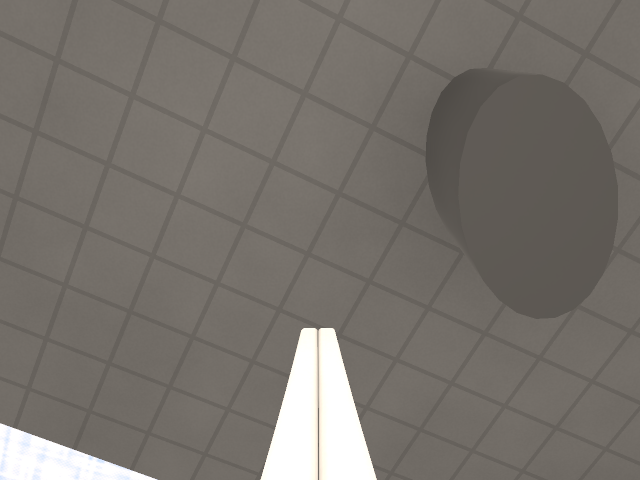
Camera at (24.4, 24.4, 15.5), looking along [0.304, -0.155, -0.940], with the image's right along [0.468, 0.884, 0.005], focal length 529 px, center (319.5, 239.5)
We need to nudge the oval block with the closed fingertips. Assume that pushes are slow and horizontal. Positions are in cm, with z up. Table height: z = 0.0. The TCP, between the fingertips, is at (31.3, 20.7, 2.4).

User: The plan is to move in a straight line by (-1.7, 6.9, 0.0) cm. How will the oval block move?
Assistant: It slides along with almost no turn.

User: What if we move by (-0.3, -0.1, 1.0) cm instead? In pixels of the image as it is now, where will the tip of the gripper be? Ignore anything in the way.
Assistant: (309, 355)
